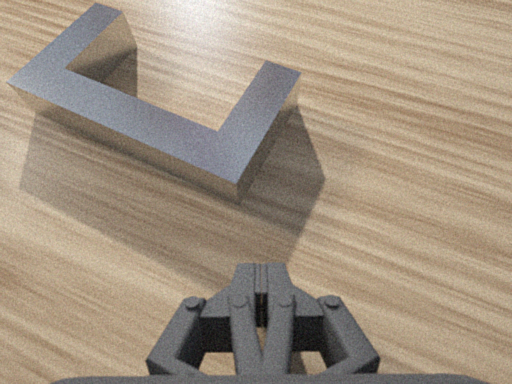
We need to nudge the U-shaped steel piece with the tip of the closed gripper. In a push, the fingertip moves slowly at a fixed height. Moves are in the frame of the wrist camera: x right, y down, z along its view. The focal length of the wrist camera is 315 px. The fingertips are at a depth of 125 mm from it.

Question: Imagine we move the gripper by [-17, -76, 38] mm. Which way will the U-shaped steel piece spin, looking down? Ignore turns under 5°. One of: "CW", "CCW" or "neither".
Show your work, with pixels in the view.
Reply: The push goes from [261, 280] to [226, 113].
In the view, it goes mostly up.
The center of mass is at [149, 106].
The push's line passes right of the center of mass.
Pushing up, right of the center of mass, turns it counterclockwise.
Answer: CCW

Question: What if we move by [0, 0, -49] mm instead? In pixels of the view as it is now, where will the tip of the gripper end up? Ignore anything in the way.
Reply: [264, 336]
